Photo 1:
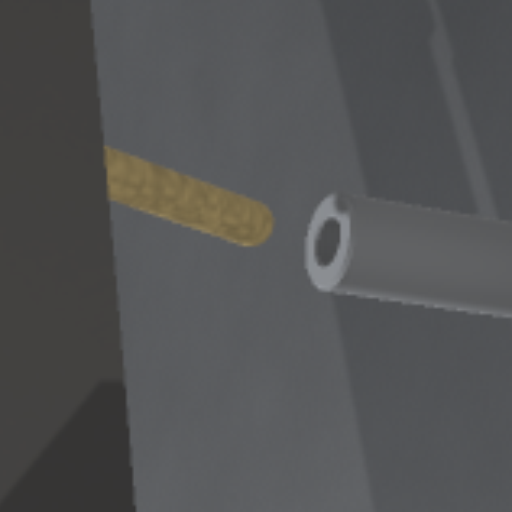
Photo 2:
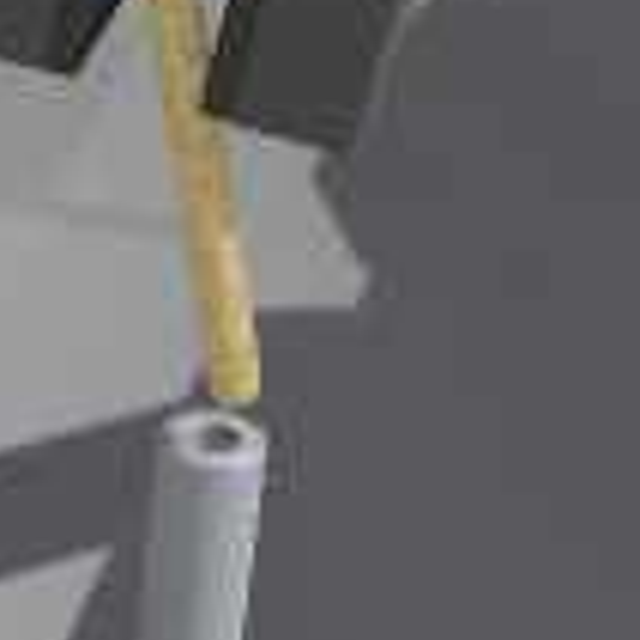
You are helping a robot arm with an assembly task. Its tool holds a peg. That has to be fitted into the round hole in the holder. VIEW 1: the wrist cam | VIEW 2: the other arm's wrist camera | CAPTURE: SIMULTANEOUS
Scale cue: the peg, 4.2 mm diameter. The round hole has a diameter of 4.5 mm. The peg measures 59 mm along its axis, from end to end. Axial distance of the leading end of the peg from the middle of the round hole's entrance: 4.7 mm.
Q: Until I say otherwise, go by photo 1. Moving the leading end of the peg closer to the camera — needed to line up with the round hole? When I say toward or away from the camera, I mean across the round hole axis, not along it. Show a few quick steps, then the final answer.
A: Photo 1: tip at (267, 229), round hole at (327, 240)
Photo 2: tip at (238, 404), round hole at (212, 435)
Let g be the gap along the axis, d the offset away from photo 1's camera, and s the offset downward in photo 1
s ≈ -0.1 mm
In photo 1 it looks 5.6 mm out along the axis: 0.89 g + 0.46 d = 5.6
In photo 2 it looks 2.7 mm out along the axis: 0.86 g - 0.4 d + 0.33 s = 2.7
Solving: g = 4.7 mm, d = 3.2 mm
Answer: Yes
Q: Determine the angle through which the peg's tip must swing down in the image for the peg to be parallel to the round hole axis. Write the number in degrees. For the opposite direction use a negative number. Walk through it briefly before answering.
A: Tip at (267, 229)
10 mm back along its center line: (183, 199)
If it were straight, that would be at (168, 212)
The difference has a component of 14.9 px up in the image
At about 11.22 px/mm, that's 14.9 / 11.22 = 1.3 mm
Its back end leans asin(1.3 / 10) = 7° that way, so its tip points down in the image
Answer: -7
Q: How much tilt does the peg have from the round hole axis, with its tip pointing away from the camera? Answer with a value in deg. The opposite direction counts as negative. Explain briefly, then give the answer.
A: If it were straight, the peg would be seen about 64° from end-on
It's seen about 52° from end-on
Its back end leans 64 - 52 = 12° closer to the camera, so its tip points farther from the camera
Answer: 12
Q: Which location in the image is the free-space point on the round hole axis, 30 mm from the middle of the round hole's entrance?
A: (18, 187)
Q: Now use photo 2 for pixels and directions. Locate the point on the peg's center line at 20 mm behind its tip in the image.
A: (202, 178)
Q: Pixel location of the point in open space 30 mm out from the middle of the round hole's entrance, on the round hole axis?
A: (248, 106)
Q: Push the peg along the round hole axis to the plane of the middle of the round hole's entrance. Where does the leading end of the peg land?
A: (233, 452)
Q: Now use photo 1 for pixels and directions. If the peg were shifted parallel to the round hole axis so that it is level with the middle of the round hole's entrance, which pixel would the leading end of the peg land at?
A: (312, 236)
